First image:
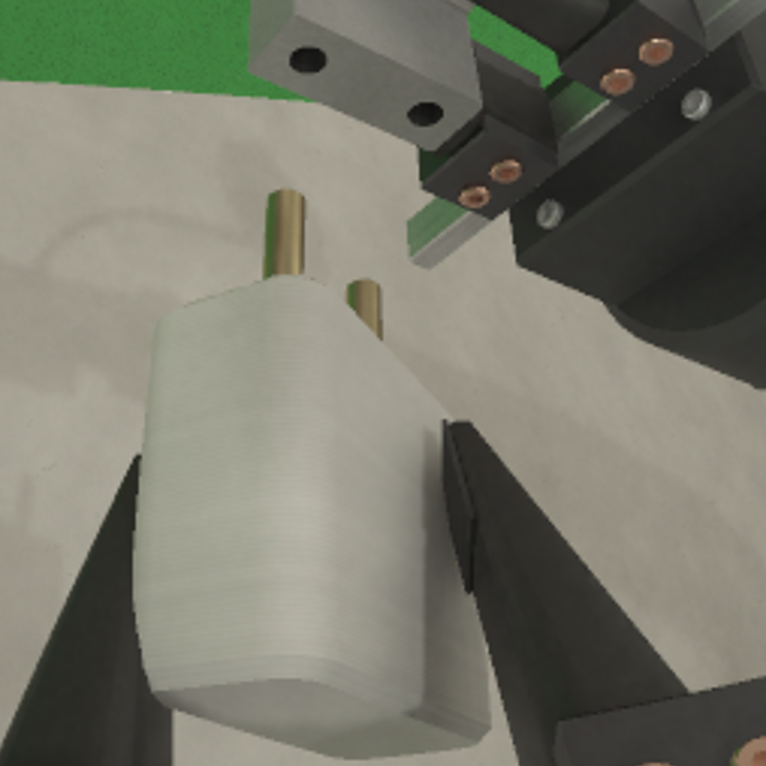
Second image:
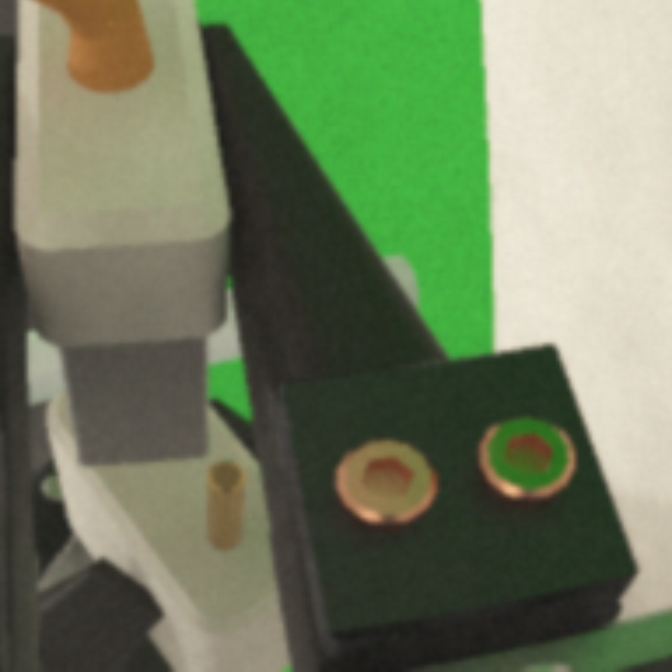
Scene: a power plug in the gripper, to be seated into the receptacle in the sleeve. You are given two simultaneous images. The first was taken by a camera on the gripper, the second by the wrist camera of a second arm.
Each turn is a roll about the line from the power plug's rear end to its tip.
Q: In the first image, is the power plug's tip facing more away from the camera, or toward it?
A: Away

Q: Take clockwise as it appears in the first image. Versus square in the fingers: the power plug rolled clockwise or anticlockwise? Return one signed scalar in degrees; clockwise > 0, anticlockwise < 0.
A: -27

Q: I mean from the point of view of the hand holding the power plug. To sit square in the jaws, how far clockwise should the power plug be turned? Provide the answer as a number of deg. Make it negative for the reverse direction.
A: 27

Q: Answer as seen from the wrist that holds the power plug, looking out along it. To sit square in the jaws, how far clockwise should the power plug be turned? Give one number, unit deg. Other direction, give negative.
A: 27
